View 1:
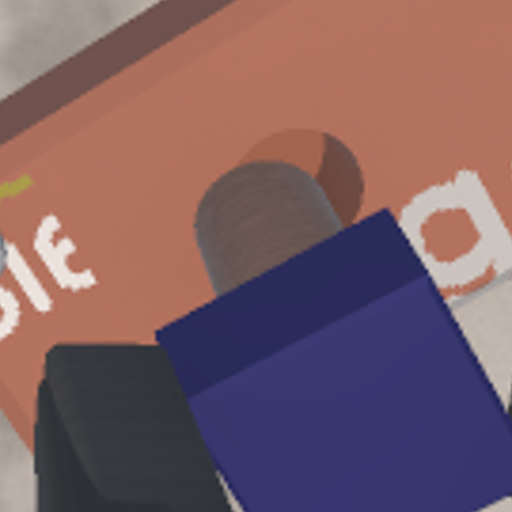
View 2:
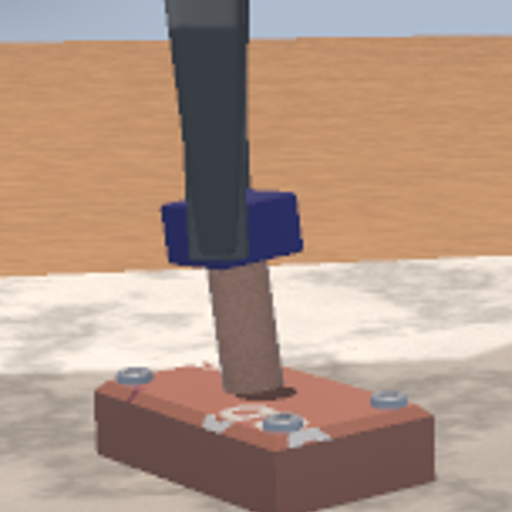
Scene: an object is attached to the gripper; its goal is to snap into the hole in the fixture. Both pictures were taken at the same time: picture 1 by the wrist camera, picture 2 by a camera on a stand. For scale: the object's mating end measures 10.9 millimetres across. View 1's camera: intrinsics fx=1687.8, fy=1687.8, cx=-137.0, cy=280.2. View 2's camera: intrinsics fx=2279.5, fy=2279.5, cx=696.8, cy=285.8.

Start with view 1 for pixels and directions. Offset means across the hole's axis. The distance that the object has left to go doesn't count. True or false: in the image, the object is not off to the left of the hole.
False
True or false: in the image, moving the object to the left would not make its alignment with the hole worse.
False
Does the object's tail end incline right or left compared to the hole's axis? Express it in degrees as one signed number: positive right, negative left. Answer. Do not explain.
-2
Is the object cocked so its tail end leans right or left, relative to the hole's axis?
Left
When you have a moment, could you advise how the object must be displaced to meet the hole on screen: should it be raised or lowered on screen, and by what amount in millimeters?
Raised, 2.2 mm
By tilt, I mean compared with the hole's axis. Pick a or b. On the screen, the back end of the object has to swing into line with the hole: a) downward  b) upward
b
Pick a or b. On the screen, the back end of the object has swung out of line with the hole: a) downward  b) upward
a
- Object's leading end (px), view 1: (261, 222)
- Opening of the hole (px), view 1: (294, 194)
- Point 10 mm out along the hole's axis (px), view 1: (326, 235)
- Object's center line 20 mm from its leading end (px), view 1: (313, 337)
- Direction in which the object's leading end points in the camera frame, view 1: [0.03, -0.44, 0.90]
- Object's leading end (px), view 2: (253, 386)
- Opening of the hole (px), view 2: (266, 393)
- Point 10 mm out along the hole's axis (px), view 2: (264, 339)
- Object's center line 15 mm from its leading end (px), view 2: (242, 306)
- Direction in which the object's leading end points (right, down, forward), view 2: [0.10, 0.98, 0.19]
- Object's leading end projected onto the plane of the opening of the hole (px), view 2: (253, 390)
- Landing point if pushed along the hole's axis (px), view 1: (259, 219)
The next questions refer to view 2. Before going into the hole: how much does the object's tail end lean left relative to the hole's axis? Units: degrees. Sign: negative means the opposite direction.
5
